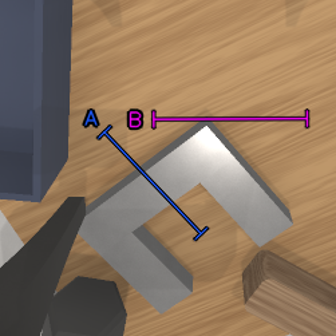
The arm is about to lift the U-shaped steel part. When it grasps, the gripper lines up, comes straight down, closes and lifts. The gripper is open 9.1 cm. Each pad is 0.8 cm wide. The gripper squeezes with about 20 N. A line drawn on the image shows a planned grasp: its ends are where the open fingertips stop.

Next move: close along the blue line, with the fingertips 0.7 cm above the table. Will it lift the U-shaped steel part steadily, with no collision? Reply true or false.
true
